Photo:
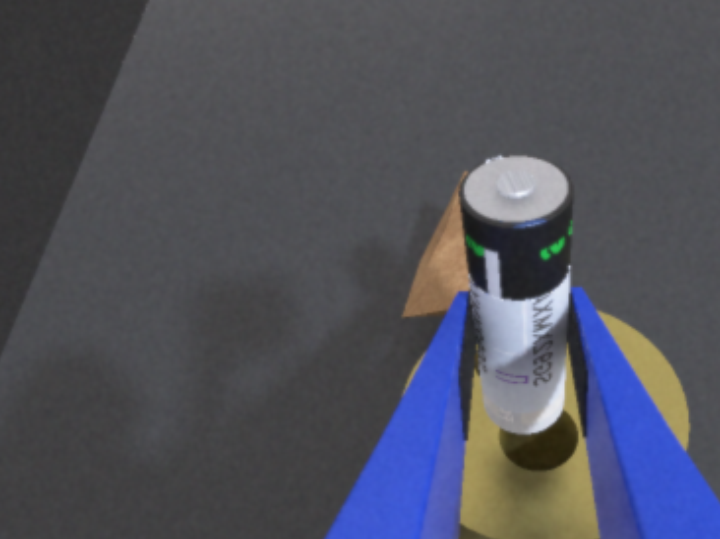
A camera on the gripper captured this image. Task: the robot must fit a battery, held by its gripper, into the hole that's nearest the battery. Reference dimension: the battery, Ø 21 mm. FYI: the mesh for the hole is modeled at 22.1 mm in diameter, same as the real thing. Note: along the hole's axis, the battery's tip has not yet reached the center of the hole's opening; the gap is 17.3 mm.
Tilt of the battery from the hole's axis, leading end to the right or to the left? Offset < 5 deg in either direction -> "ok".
ok
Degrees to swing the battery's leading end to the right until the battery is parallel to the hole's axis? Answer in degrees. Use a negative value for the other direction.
0
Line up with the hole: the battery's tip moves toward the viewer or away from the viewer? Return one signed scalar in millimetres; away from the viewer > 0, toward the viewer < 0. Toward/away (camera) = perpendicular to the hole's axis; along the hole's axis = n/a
0
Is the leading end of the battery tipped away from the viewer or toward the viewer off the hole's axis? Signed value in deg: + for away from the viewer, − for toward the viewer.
4
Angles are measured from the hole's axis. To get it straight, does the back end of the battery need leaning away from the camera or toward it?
Away from the camera
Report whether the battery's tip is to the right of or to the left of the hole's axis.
left
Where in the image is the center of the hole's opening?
x=538, y=434
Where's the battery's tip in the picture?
x=523, y=398
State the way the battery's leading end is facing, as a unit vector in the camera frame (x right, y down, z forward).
[0.05, 0.71, 0.70]
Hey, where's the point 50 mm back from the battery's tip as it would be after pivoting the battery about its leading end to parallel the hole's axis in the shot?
x=516, y=253
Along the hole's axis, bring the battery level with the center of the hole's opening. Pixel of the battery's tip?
x=525, y=435
